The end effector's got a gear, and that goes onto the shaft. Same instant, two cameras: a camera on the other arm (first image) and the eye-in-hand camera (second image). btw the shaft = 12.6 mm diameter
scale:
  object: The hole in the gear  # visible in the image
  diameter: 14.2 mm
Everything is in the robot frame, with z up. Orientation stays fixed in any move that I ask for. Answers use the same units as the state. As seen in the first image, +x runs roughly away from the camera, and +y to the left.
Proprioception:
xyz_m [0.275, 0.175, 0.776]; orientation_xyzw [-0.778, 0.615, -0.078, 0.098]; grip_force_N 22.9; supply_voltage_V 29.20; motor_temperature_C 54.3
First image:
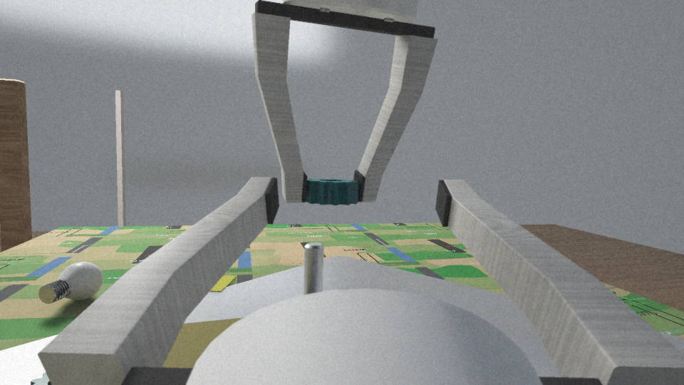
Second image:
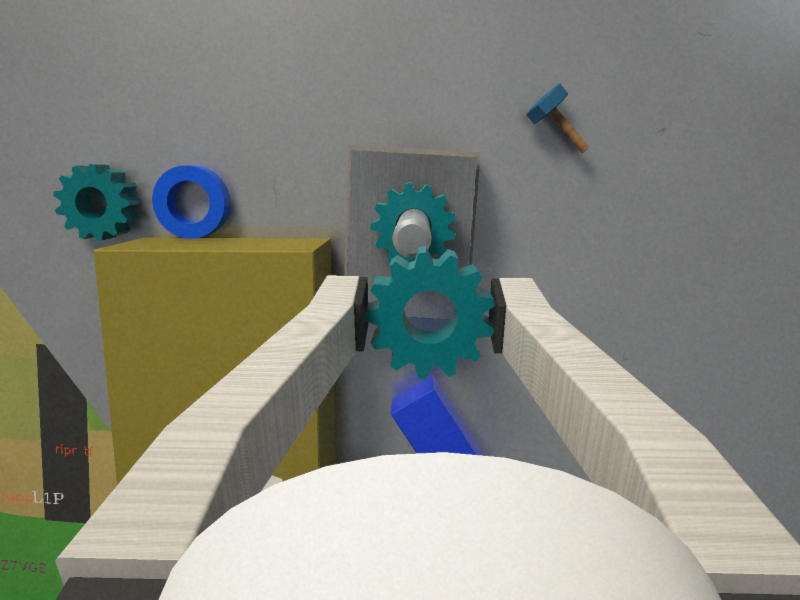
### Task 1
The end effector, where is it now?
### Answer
[0.275, 0.175, 0.776]
